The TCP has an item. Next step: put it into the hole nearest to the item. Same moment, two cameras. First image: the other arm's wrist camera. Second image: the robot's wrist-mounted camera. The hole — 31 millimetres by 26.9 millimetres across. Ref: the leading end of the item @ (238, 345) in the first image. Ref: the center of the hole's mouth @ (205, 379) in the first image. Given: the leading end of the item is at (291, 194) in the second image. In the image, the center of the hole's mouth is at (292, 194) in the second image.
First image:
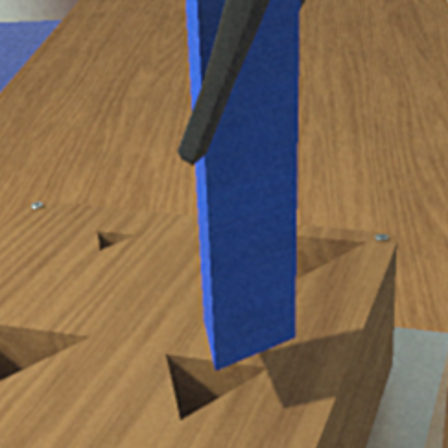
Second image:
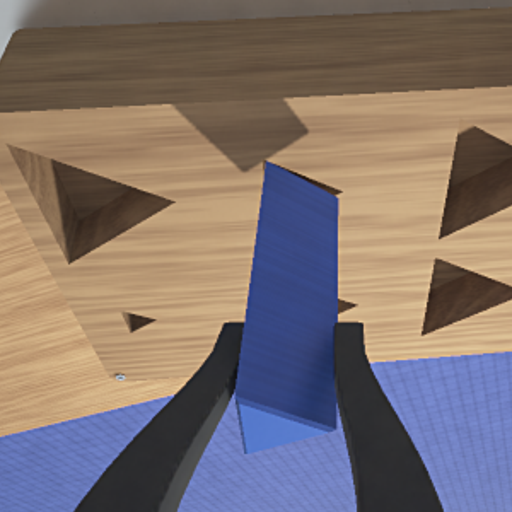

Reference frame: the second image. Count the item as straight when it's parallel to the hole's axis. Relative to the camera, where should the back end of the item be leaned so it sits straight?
Away from the camera
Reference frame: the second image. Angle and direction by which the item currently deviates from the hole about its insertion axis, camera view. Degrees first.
3° clockwise
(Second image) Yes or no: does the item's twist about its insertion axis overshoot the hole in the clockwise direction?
Yes
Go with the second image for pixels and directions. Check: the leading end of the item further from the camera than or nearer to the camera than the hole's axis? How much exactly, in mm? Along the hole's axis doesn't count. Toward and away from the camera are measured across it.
11 mm nearer
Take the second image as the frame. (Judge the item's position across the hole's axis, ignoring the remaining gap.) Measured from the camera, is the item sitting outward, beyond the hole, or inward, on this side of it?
Inward
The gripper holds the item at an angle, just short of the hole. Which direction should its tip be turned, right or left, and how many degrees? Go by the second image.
Left, 6 degrees
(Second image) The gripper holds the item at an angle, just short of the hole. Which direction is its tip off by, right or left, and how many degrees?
Right, 6 degrees
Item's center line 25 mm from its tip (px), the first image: (235, 255)
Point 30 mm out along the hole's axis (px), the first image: (191, 283)
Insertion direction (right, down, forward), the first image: [0.03, 0.78, 0.63]
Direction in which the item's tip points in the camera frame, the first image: [-0.02, 0.83, 0.56]
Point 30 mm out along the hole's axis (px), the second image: (296, 255)
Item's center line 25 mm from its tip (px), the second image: (287, 247)
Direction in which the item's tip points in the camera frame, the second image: [0.00, -0.78, 0.63]
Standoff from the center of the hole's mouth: 13 mm
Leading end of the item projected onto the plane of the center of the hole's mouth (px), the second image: (290, 169)
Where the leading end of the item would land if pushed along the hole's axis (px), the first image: (242, 384)
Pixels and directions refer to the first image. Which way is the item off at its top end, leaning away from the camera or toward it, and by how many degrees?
Away from the camera, 4°
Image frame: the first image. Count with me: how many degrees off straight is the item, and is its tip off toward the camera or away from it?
4 degrees, toward the camera.
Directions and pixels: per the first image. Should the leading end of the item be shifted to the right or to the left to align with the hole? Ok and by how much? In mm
10 mm left
